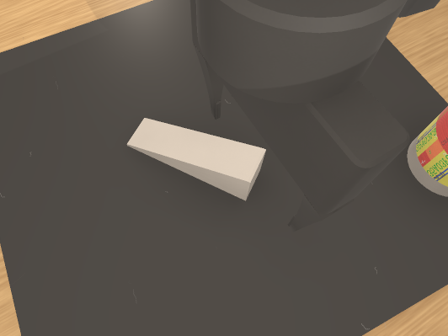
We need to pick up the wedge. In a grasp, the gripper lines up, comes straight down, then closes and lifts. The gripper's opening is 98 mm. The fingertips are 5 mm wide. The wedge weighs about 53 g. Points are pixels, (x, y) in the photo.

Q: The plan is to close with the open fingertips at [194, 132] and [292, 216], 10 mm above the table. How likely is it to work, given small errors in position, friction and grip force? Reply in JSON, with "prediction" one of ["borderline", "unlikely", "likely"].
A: {"prediction": "unlikely"}
